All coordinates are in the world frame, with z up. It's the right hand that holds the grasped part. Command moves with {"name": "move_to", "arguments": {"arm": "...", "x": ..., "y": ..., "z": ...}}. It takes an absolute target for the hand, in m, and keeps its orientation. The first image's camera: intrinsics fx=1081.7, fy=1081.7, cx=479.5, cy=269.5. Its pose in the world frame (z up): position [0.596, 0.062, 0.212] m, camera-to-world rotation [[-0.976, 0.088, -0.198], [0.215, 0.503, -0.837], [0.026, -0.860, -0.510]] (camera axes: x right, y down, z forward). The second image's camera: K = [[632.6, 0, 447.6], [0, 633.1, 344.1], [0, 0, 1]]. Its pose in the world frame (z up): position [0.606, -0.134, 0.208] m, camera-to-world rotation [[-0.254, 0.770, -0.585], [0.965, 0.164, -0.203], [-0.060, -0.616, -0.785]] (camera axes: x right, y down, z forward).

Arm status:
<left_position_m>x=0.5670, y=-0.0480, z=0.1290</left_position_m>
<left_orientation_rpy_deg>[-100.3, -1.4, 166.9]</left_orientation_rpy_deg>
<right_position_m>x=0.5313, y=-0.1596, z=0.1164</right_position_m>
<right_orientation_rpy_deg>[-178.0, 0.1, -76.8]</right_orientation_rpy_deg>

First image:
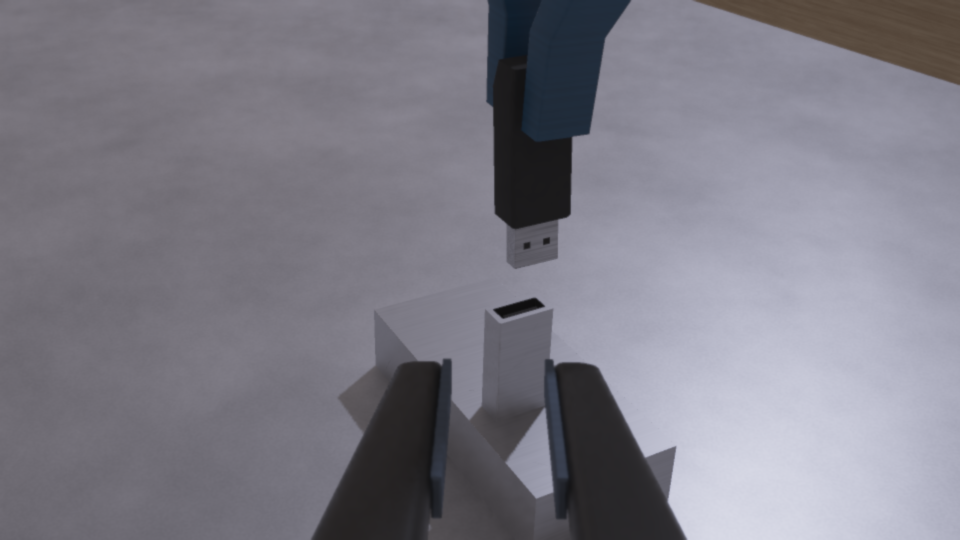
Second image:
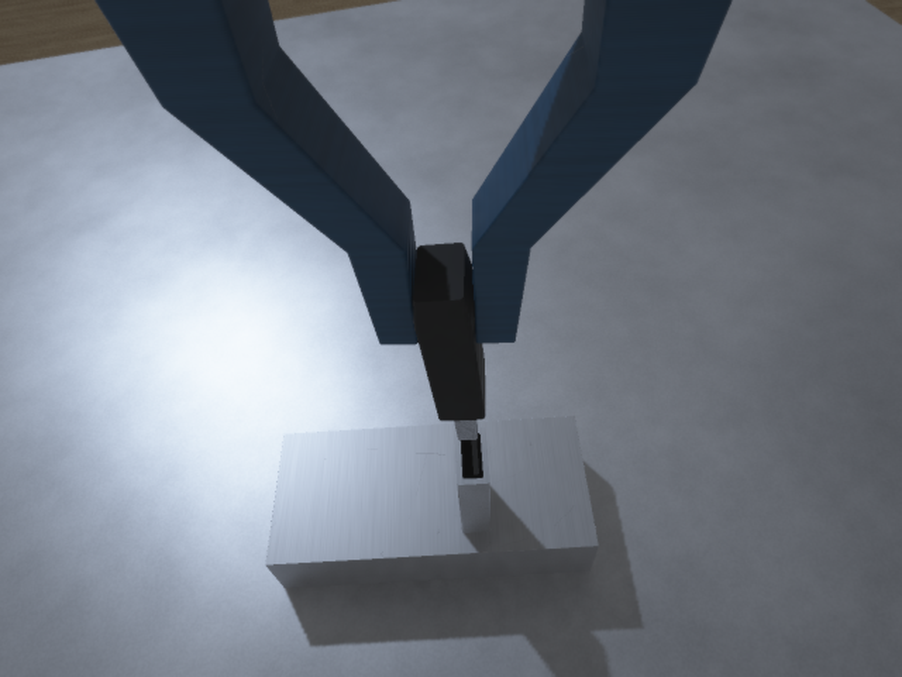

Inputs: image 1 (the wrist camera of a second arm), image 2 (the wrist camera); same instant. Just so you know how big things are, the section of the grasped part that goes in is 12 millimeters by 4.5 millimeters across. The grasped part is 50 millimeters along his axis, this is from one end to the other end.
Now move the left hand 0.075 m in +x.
{"name": "move_to", "arguments": {"arm": "left", "x": 0.6420, "y": -0.0480, "z": 0.1290}}
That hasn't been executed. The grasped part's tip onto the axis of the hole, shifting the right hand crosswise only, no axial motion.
{"name": "move_to", "arguments": {"arm": "right", "x": 0.5343, "y": -0.1584, "z": 0.1164}}
